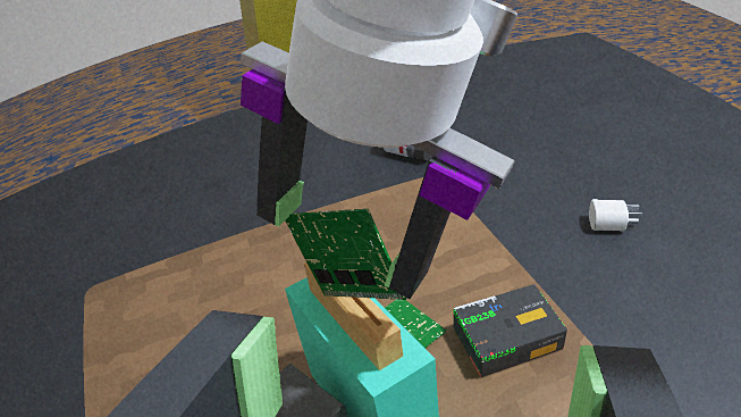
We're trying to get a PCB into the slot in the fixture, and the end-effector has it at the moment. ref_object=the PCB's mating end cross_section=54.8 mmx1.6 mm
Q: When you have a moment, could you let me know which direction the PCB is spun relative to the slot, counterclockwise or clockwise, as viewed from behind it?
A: Counterclockwise

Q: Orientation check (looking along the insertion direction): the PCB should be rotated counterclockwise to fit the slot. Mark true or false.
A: False

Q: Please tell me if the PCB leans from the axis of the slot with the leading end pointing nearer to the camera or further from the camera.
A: nearer

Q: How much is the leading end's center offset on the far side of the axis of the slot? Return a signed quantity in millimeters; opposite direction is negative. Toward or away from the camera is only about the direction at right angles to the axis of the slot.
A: -15.4

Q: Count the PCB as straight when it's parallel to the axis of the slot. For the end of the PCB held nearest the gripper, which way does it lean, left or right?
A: left

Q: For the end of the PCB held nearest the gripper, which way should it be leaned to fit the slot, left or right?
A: right

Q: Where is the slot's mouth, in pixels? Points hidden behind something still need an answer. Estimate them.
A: x=352, y=295

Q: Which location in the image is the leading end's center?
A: x=363, y=297

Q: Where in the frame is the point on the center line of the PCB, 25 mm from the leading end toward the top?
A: x=345, y=259

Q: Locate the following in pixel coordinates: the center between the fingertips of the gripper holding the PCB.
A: x=340, y=243

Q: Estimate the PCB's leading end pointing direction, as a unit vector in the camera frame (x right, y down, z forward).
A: [0.25, 0.78, 0.58]

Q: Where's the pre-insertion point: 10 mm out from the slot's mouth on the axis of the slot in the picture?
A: x=350, y=282

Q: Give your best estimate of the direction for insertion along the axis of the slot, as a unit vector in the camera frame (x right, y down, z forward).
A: [-0.05, 0.73, 0.68]

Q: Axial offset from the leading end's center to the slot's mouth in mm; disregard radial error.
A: 12.4 mm

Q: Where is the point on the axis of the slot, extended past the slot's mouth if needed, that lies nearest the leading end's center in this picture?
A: x=349, y=279

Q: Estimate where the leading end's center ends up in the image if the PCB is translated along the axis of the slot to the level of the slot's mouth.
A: x=366, y=313
